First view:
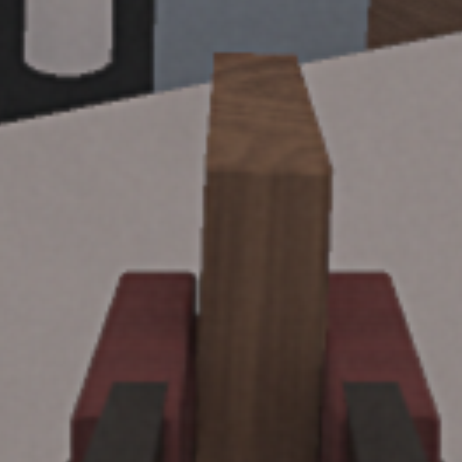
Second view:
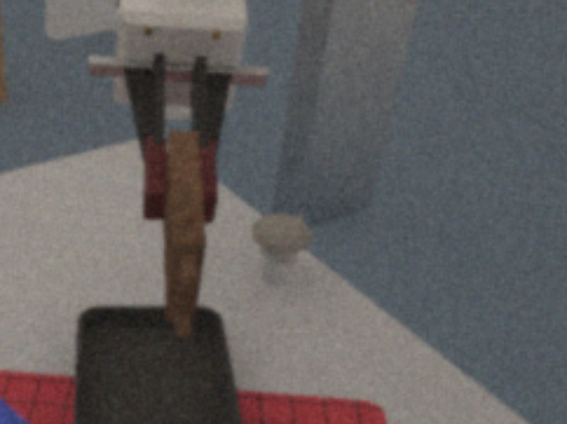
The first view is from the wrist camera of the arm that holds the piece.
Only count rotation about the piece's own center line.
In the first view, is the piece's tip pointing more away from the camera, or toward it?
Away
